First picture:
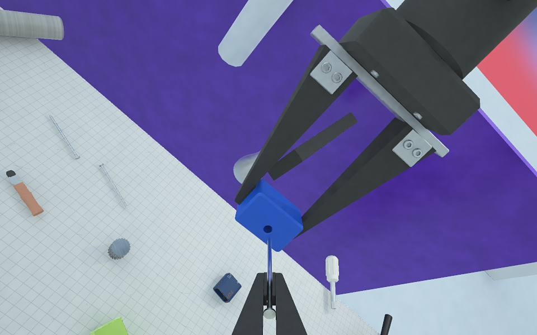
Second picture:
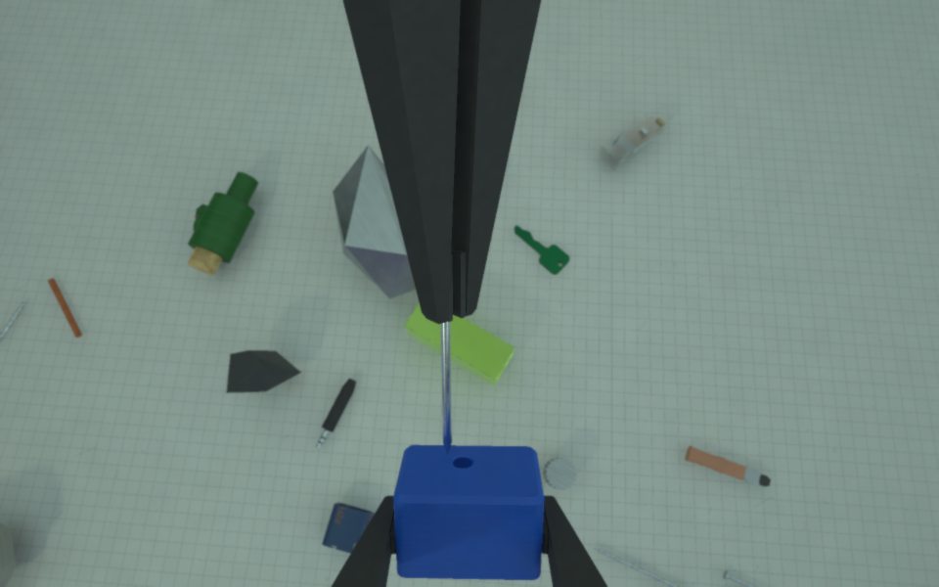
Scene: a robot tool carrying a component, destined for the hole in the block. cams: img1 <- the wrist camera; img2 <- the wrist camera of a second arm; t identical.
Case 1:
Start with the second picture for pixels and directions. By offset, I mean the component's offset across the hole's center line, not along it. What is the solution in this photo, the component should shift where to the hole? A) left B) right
B
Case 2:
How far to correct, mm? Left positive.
-4.2 mm
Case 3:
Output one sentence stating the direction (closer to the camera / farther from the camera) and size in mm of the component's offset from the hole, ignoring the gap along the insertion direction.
The component is 3.5 mm farther from the camera.
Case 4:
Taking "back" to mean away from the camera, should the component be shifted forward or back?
forward
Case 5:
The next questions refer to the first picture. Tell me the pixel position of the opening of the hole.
[267, 229]
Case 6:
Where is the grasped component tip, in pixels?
[269, 237]
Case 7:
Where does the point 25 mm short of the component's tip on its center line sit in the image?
[269, 260]
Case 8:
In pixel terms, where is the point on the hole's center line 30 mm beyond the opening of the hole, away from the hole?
[267, 257]
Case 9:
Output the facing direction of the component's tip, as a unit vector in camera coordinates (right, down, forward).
[0.00, -0.33, 0.94]
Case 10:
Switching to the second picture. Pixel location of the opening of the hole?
[462, 461]
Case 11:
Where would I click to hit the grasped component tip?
[447, 453]
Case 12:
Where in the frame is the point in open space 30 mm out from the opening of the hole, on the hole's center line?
[462, 361]
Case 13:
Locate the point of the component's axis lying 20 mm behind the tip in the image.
[446, 389]
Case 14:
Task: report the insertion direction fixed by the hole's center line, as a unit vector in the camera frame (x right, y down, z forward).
[0.00, 0.95, 0.30]
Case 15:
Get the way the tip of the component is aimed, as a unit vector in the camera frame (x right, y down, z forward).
[0.00, 0.95, 0.30]
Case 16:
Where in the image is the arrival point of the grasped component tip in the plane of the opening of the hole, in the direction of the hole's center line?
[447, 454]
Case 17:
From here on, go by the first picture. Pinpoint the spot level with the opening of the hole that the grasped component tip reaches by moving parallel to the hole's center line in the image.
[269, 237]
